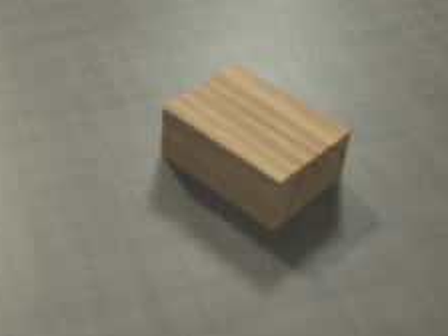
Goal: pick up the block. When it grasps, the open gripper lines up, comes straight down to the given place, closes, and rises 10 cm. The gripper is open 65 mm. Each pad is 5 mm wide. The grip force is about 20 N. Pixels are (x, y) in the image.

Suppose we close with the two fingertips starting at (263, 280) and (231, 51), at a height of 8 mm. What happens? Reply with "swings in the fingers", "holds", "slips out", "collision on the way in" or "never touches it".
holds
